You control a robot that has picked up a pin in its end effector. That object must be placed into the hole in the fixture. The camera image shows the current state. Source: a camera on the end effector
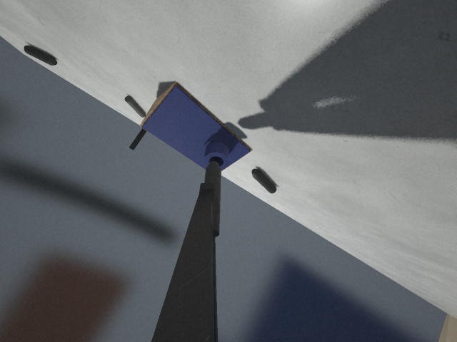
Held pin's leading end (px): x=213, y=164
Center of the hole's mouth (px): x=216, y=161
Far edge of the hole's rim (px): x=215, y=167
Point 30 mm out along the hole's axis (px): x=214, y=187
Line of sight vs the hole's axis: 44°
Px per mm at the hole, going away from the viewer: 0.8
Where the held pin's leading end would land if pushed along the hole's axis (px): x=214, y=157
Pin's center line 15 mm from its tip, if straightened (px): x=212, y=177

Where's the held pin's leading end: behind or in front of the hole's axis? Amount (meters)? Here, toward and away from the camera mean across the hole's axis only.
In front, 0.0058 m

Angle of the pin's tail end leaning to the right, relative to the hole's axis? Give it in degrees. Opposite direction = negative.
0
